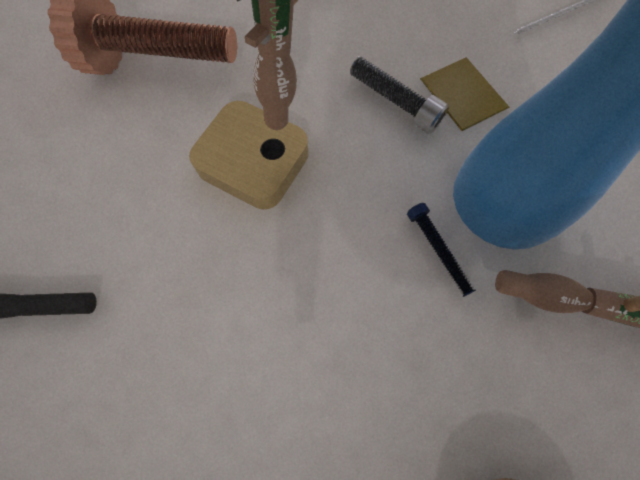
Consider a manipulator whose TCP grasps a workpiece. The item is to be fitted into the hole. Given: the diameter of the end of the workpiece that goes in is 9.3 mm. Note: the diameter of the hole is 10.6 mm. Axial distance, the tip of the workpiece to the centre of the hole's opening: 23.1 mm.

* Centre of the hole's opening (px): (272, 149)
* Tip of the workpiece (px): (276, 122)
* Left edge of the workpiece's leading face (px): (266, 123)
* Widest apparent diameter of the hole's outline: 24 px
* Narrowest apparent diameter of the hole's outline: 20 px
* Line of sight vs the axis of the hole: 33.8°
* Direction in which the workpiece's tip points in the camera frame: [-0.08, 0.39, 0.92]
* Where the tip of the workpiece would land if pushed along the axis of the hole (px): (282, 154)
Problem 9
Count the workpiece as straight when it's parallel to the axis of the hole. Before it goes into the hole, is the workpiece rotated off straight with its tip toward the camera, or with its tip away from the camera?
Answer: It's rotated with its tip toward the camera.
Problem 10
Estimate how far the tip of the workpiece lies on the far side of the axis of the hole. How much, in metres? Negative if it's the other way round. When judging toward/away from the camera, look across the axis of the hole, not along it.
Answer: -0.004
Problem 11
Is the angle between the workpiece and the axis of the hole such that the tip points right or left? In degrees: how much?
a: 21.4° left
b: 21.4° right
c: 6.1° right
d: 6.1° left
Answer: d
